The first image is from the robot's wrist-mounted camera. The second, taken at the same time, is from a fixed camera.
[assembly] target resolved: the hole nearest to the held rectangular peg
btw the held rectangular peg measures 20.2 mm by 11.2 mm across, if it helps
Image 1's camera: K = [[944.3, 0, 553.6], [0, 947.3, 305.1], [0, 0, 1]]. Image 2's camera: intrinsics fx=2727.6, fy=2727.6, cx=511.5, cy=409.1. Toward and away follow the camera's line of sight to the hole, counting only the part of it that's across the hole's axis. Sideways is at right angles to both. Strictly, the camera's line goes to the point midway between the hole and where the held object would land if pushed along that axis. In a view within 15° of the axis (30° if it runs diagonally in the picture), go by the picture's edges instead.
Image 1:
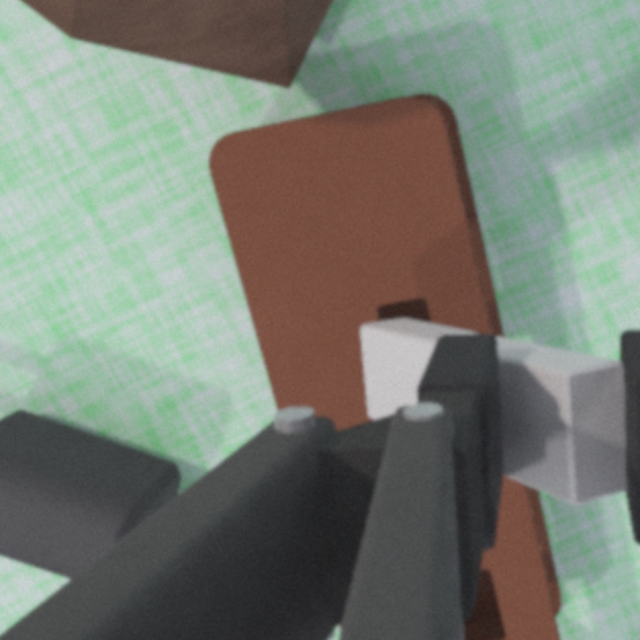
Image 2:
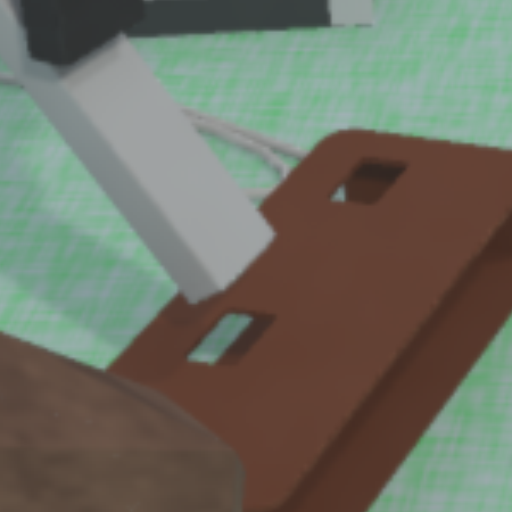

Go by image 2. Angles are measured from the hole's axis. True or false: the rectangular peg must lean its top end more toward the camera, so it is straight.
True

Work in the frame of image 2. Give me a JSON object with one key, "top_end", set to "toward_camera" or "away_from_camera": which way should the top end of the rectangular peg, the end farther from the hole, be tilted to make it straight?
{"top_end": "toward_camera"}

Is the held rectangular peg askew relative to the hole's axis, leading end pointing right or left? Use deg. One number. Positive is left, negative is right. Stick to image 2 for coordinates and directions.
-30

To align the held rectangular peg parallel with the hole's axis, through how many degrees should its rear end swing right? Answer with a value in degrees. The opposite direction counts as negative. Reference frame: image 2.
+30

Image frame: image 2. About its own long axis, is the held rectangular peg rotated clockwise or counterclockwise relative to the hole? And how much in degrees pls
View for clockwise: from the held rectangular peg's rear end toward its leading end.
clockwise, 10°

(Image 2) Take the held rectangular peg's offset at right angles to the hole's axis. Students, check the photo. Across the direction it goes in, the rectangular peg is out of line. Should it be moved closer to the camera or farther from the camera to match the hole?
Farther

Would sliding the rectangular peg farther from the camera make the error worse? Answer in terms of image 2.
No
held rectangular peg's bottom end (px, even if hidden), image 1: (387,367)
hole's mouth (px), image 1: (410,344)
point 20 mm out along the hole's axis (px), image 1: (396,371)
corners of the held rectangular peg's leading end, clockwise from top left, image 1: (362,326), (405,320), (412,406), (370,415)
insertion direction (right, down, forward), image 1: [0.00, -0.24, 0.97]
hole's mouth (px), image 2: (230,336)
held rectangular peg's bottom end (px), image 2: (235,271)
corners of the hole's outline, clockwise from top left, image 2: (227,306), (279,315), (234,367), (180,358)
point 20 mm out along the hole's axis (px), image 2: (220,249)
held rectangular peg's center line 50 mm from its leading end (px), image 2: (78,66)
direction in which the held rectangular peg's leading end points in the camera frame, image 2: [0.57, 0.77, 0.27]
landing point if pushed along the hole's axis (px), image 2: (242,338)
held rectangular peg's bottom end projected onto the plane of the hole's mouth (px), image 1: (399,346)
